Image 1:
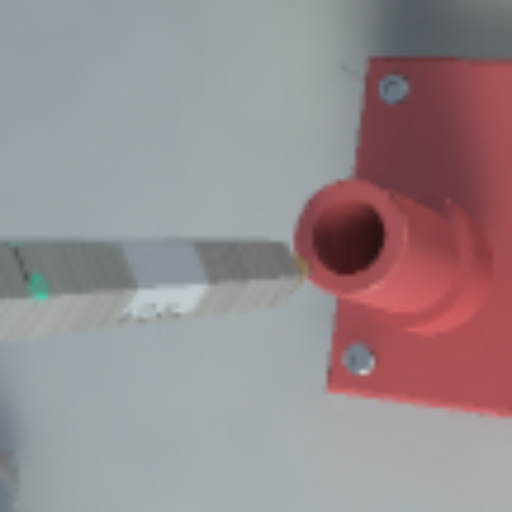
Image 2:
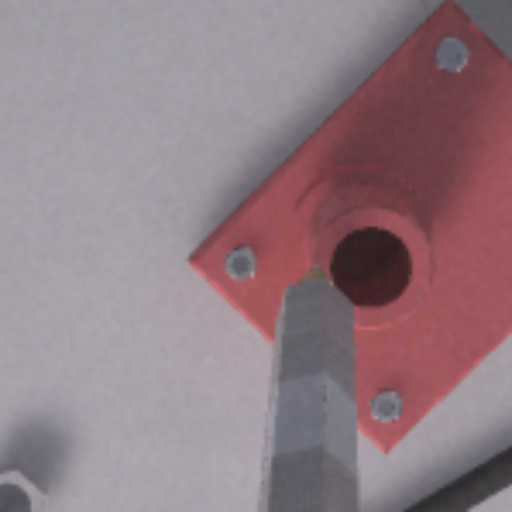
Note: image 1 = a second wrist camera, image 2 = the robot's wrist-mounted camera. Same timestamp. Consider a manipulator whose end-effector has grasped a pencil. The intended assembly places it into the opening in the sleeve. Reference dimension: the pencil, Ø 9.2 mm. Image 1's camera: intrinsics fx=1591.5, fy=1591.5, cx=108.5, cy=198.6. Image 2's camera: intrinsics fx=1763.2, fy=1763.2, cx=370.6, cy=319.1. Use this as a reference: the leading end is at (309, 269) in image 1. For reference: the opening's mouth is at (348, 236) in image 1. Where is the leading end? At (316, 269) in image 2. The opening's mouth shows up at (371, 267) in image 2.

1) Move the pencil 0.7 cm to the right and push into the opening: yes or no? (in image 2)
No. Swing the pencil's rear end 2° to the right and 9° toward the top of the picture, pivoting on its leading end. Then make that move, and slide it straight in.

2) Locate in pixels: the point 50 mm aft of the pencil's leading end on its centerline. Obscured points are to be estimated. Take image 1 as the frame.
(156, 279)

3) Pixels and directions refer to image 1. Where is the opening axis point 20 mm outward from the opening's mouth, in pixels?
(288, 213)

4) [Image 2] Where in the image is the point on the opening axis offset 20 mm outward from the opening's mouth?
(381, 295)

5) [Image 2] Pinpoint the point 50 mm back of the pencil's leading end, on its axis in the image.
(310, 427)

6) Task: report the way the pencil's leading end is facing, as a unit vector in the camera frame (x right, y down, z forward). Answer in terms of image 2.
[-0.02, -0.33, 0.94]

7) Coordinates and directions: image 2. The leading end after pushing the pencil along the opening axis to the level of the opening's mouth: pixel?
(316, 268)

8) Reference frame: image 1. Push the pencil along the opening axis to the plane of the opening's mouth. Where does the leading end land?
(310, 270)

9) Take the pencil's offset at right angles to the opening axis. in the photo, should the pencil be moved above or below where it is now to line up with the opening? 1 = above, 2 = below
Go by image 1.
1

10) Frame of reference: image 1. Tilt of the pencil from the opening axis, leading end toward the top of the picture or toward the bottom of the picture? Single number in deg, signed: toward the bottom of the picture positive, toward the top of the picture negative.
-6

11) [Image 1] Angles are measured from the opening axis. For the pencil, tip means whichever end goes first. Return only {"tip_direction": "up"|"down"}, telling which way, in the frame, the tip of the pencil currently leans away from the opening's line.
{"tip_direction": "up"}
